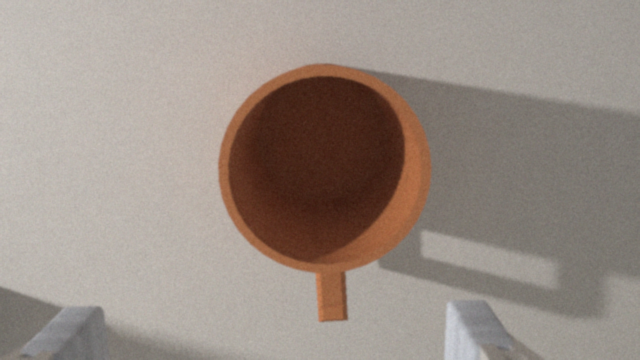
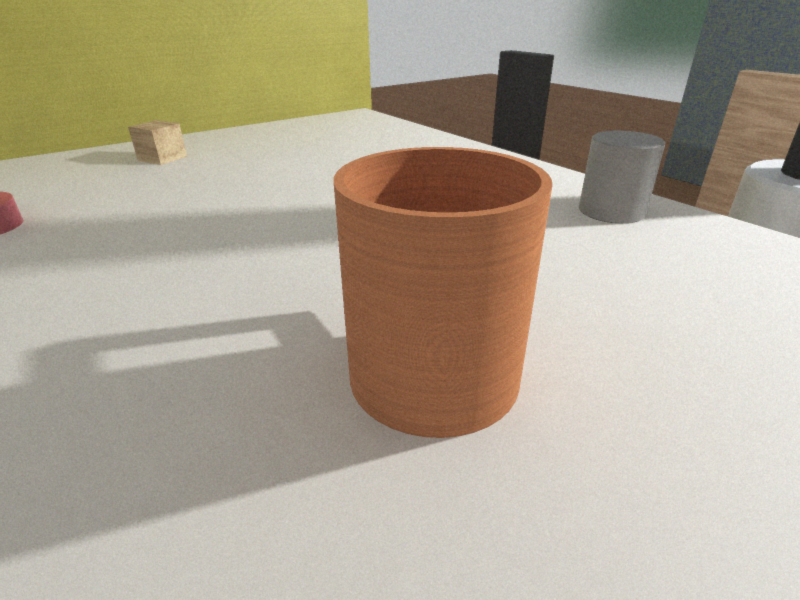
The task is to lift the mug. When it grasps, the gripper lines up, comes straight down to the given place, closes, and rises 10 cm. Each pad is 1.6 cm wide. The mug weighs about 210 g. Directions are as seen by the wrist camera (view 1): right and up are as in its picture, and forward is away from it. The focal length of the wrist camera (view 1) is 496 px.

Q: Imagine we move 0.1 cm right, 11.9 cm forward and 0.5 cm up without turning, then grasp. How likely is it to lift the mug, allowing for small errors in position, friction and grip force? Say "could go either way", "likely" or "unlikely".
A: likely
